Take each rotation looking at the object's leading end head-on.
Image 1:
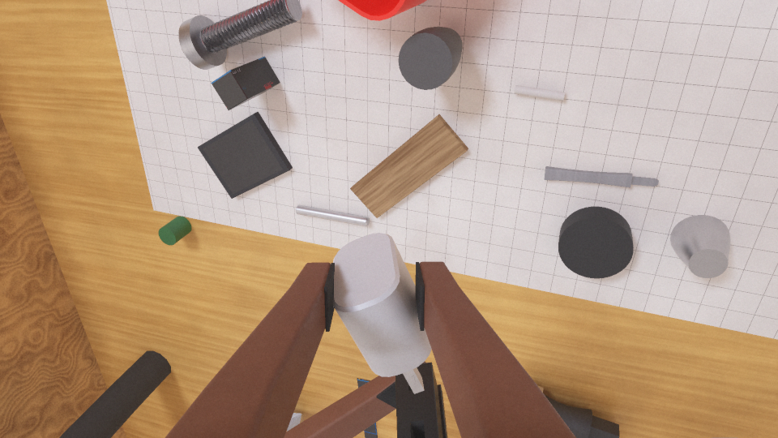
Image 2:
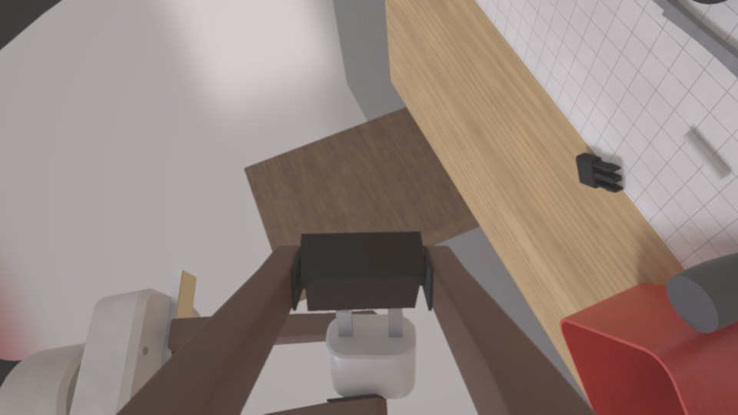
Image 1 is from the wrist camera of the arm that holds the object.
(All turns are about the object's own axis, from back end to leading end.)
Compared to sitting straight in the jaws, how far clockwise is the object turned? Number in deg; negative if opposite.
4
